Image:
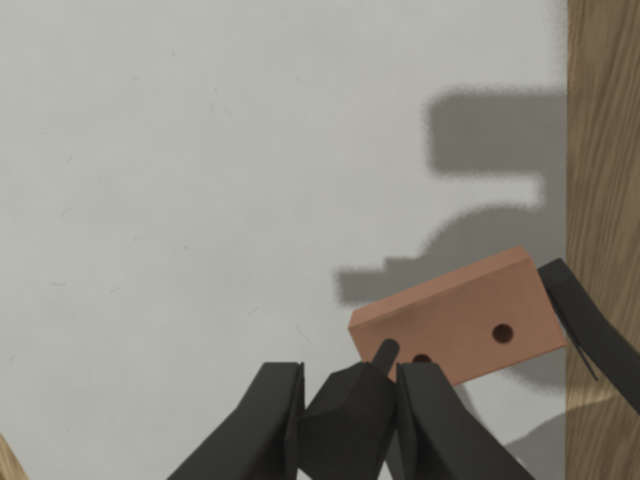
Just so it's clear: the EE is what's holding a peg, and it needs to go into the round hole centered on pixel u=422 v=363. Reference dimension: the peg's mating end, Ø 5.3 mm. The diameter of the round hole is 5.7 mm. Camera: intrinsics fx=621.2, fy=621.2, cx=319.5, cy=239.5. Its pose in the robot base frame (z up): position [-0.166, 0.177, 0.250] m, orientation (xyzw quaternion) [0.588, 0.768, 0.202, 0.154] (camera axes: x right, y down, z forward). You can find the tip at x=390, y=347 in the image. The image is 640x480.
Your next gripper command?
Swing the peg's rear end 7.9° to the right, pivoting on its tip. Move the peg 8.9 mm to the right and 7.8 mm further from the camera. Then guide it straight in.

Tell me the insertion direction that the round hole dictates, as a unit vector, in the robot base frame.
[0.28, 0.23, -0.93]

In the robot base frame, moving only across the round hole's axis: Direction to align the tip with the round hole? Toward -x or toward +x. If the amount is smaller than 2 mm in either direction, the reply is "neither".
+x

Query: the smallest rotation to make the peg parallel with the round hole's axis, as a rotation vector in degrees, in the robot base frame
[-7, -2, -3]

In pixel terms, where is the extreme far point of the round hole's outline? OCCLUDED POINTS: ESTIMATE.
x=421, y=373

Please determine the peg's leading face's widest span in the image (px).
15 px

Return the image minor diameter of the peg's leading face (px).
14 px

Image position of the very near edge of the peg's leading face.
x=390, y=339

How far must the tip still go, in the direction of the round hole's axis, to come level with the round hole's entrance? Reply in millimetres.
8.9 mm

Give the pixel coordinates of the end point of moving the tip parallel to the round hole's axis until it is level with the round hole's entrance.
x=391, y=336

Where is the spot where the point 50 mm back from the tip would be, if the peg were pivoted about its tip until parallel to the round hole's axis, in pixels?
x=381, y=434

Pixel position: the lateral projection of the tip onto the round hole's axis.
x=422, y=376

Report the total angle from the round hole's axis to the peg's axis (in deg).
7.9°
